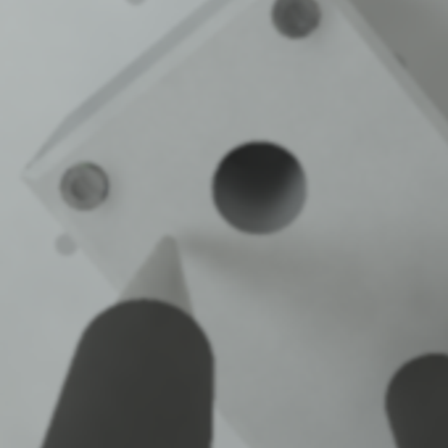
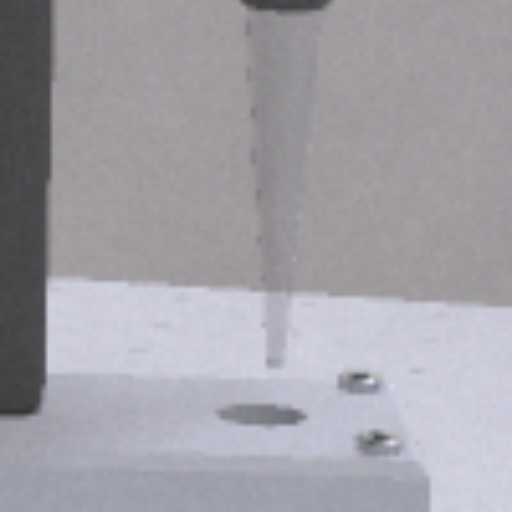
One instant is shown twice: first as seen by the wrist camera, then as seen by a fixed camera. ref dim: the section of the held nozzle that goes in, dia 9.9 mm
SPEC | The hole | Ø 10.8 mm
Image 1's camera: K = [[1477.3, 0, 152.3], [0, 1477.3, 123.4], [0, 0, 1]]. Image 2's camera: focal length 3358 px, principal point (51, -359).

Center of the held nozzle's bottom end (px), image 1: (167, 243)
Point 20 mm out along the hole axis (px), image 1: (263, 225)
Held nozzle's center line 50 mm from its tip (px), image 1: (140, 388)
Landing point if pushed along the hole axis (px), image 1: (168, 236)
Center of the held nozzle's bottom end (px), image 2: (275, 364)
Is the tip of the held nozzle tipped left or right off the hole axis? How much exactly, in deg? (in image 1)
0 degrees
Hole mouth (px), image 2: (261, 415)
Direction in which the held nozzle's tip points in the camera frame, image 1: [0.05, -0.14, 0.99]
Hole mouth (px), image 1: (259, 188)
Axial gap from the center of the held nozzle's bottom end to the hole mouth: 3 mm
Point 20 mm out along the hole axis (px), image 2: (265, 247)
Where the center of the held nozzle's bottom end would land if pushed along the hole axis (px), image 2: (274, 393)
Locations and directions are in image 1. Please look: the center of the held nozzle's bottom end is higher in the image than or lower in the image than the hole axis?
Lower
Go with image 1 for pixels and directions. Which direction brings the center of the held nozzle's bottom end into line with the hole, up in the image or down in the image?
Up
